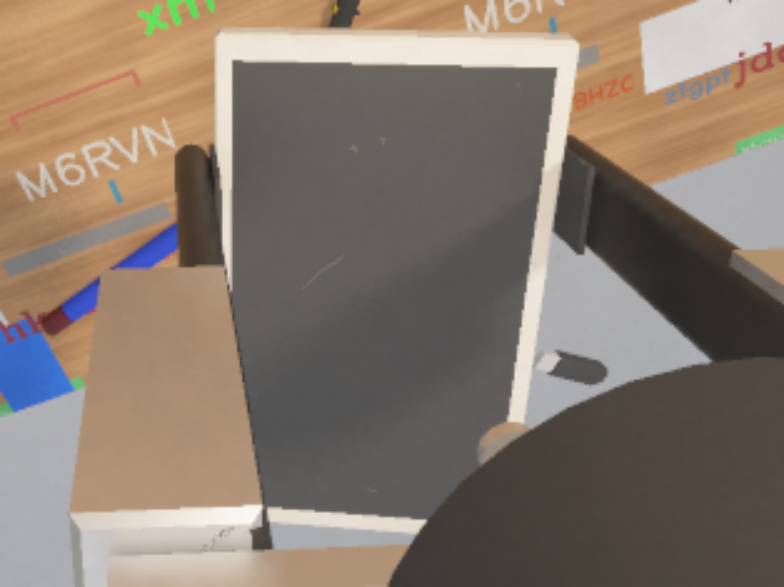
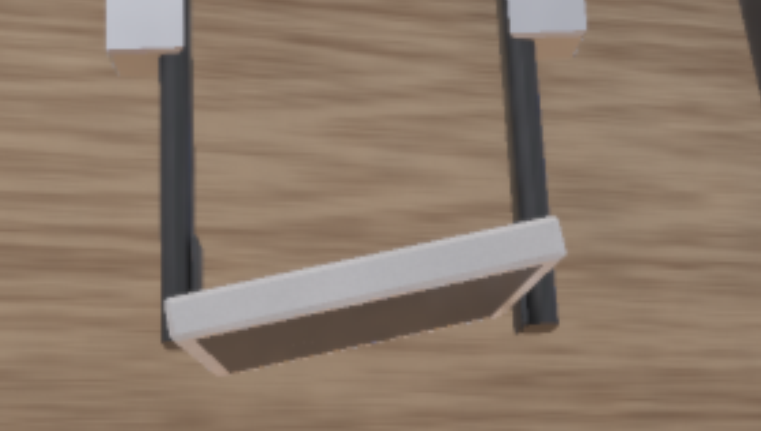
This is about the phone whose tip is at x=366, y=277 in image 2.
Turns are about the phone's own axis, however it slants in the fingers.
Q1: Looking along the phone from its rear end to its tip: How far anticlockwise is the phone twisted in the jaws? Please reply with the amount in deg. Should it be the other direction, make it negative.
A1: -9
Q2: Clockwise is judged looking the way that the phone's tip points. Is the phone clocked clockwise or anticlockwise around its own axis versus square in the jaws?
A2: Clockwise
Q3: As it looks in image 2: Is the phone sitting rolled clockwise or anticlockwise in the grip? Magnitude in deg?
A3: Anticlockwise, 9 deg
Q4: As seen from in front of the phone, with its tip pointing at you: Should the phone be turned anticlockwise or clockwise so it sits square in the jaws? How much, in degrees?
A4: Clockwise, 9 deg
